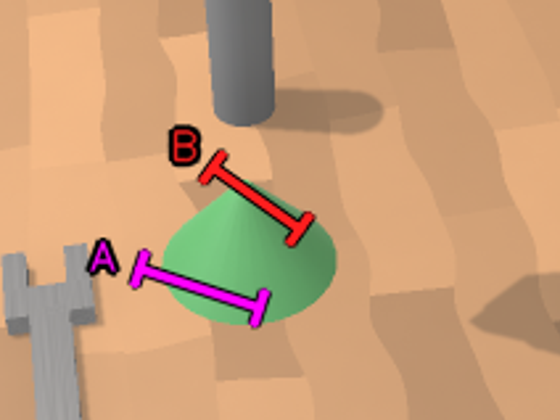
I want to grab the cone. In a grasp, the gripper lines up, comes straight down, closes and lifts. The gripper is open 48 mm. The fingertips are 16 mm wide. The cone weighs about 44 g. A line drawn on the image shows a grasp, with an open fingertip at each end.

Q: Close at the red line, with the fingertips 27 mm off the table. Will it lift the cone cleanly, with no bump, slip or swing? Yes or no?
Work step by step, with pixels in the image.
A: Open fingertips: (213, 167) and (299, 229)
Way in: clear.
The fingers overlap it by 13 mm from their tips.
They meet a corner or a slope.
That's too steep for friction to hold.
Answer: No
